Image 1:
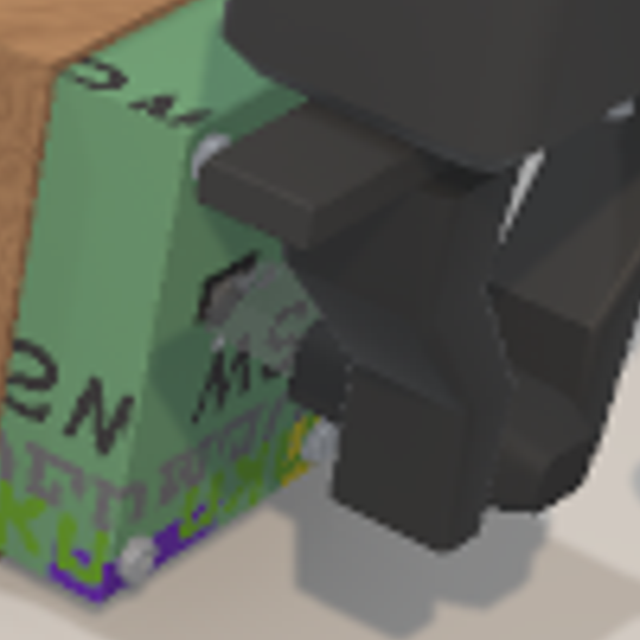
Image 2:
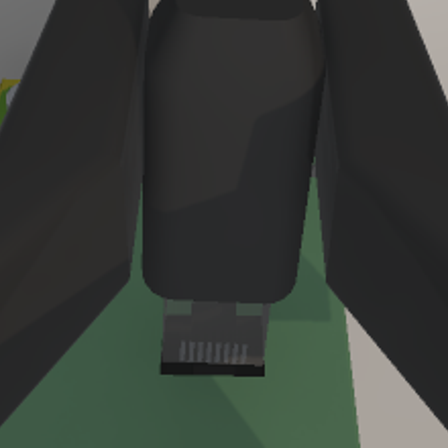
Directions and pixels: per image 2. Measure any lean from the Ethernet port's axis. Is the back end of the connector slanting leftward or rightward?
It slants rightward.
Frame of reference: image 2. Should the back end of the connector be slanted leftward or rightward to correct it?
It should be slanted leftward.
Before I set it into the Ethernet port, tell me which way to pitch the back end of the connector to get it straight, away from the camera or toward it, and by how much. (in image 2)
Toward the camera by 2°
